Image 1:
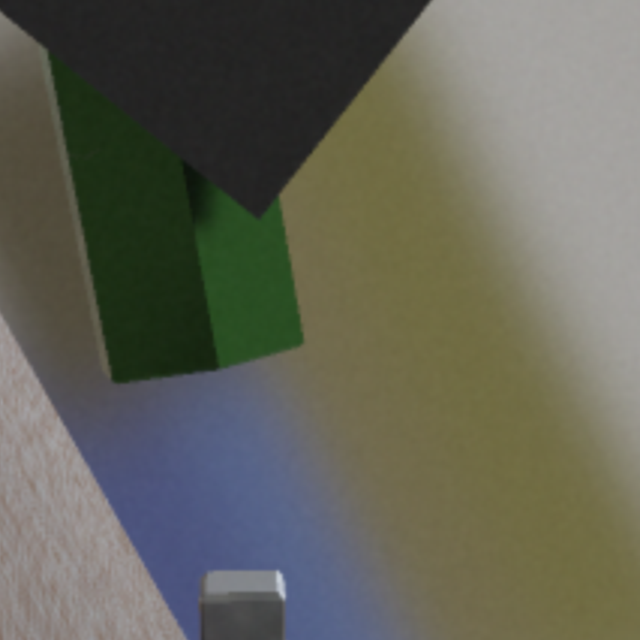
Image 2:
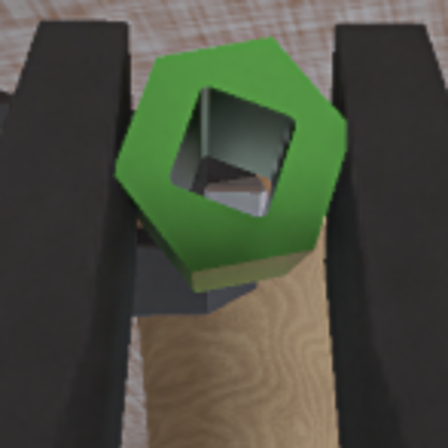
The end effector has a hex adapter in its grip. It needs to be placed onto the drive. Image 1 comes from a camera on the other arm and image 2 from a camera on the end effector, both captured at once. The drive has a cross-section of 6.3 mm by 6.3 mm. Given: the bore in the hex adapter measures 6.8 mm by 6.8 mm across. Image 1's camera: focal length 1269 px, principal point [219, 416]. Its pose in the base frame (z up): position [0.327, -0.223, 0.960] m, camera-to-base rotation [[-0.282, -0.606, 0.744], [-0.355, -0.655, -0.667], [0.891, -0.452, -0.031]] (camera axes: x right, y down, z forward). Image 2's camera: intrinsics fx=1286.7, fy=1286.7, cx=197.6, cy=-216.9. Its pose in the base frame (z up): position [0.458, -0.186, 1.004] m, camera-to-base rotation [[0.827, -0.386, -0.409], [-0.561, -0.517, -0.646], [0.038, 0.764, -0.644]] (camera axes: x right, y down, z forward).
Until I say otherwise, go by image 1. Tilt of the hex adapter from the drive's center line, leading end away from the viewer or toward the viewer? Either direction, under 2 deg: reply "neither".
neither
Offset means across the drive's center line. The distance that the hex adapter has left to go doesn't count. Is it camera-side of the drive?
Yes.
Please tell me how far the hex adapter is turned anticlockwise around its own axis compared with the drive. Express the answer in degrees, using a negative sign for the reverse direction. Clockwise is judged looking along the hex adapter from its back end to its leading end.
-19.3
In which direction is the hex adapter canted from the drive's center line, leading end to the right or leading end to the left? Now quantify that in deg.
8.8 deg right
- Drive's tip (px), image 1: [241, 581]
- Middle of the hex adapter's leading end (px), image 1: [201, 361]
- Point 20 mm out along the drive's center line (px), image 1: [235, 314]
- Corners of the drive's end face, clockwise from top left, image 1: [206, 571], [276, 569], [278, 591], [205, 593]
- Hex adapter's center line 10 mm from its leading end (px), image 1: [175, 222]
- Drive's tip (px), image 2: [234, 219]
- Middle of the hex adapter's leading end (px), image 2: [225, 203]
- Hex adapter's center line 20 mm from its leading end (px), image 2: [229, 176]
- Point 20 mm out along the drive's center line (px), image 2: [235, 236]
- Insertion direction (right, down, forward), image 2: [0.02, 0.26, 0.97]
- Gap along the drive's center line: 16.8 mm
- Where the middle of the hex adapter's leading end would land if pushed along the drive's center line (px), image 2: [226, 193]
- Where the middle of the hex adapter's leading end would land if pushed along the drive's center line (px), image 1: [207, 585]
